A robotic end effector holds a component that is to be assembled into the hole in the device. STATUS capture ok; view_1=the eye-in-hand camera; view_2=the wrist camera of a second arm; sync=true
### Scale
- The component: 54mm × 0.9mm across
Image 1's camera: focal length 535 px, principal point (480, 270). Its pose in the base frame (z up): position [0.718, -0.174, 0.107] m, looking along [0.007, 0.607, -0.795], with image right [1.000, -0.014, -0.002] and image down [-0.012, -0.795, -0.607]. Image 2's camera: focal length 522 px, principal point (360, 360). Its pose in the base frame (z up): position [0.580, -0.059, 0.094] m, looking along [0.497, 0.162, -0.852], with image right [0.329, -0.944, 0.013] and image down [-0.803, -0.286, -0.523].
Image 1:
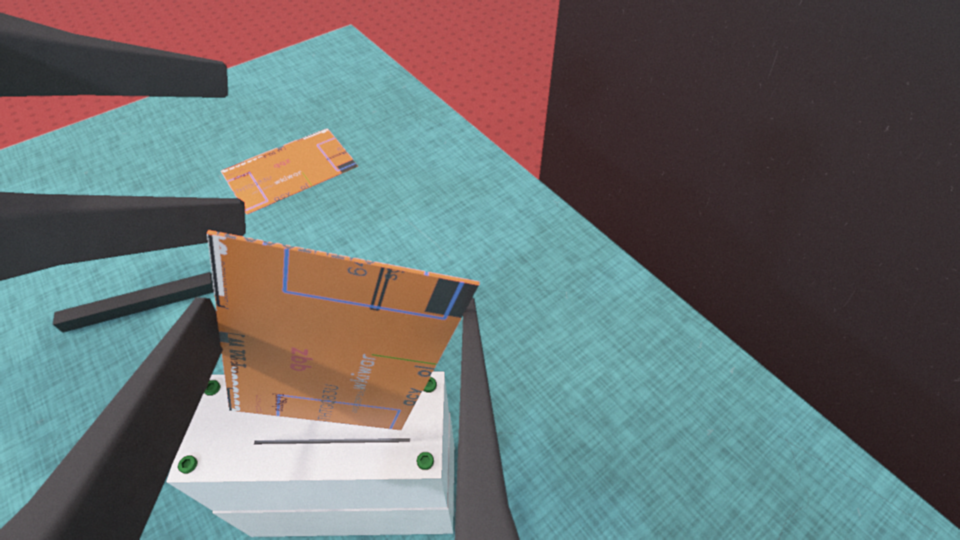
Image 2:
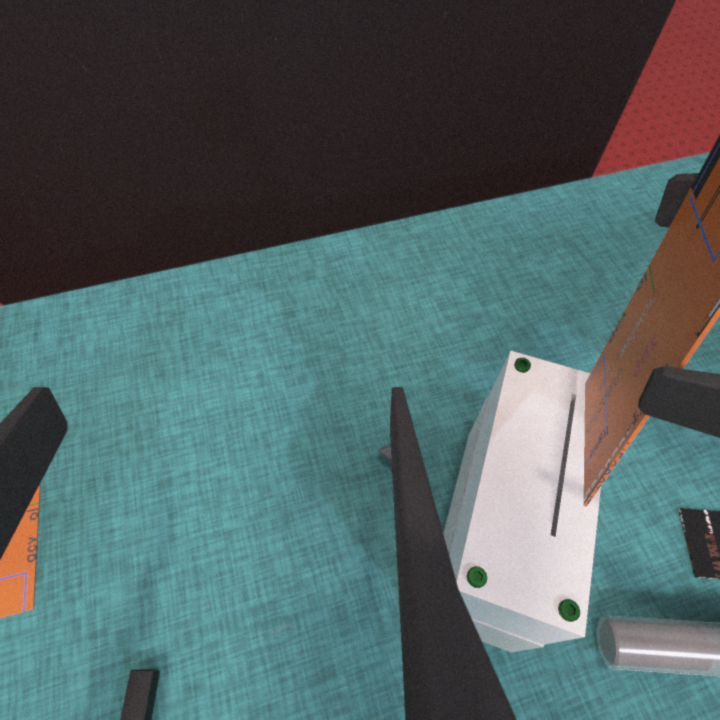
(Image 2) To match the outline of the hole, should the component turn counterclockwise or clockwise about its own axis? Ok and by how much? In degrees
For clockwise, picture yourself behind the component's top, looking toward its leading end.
1 deg counterclockwise
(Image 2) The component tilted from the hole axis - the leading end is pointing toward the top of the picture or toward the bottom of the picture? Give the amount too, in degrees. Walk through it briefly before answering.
Leading end at (585, 437)
50 mm back along its center line: (662, 310)
If it were straight, that would be at (666, 353)
The difference has a component of 52.4 px toward the top of the picture
At about 3.59 px/mm, that's 52.4 / 3.59 = 14.6 mm
Its top leans asin(14.6 / 50) = 17° that way, so its leading end points toward the bottom of the picture
Answer: 17 deg down
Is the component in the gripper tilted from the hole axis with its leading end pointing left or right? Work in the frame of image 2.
Left
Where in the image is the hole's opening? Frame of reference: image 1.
(332, 441)
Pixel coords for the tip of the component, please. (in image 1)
(318, 420)
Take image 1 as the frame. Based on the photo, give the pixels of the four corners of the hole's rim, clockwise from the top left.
(256, 440), (408, 437), (408, 442), (255, 444)
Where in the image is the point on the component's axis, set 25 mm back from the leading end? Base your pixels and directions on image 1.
(325, 387)
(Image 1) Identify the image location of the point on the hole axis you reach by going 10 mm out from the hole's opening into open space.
(325, 430)
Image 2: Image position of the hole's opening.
(564, 459)
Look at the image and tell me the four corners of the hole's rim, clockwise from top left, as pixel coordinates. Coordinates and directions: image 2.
(571, 394), (576, 396), (555, 535), (550, 533)
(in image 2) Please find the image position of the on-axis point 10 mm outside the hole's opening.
(574, 449)
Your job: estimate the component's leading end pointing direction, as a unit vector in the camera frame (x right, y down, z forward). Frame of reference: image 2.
[-0.10, 0.75, 0.66]
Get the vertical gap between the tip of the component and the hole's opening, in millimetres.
19.4
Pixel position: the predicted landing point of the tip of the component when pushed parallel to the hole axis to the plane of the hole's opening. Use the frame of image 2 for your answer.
(564, 460)
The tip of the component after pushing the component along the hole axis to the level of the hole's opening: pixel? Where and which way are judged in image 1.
(331, 441)
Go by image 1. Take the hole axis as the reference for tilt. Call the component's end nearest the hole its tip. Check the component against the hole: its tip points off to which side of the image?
Left
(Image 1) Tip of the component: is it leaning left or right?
Left.
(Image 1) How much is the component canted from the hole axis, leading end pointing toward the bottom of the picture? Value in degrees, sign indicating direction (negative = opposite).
+1
